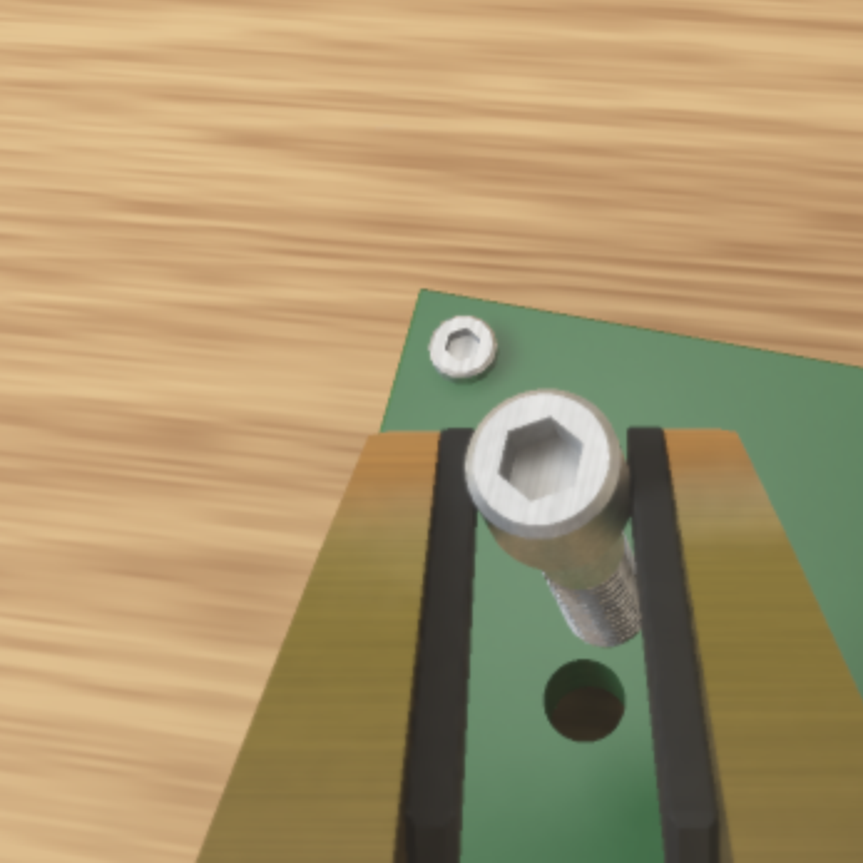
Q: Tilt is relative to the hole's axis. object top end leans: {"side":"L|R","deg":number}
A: {"side":"L","deg":5}
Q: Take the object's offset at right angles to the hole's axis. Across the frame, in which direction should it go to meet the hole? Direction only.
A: left
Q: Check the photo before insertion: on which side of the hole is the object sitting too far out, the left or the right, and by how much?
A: The right, 3 mm
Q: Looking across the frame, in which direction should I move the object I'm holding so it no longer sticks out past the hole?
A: To the left.
